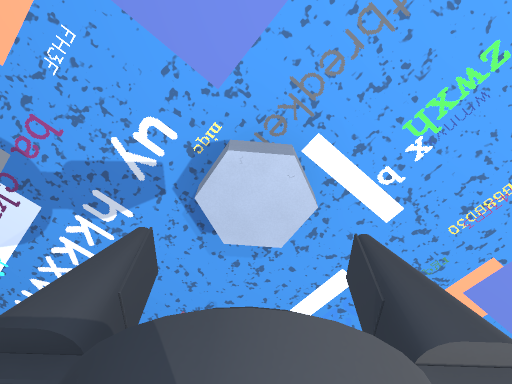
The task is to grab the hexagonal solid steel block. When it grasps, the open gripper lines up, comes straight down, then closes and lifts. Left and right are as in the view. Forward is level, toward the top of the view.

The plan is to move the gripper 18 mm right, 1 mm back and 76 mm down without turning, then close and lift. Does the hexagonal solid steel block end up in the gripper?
No.
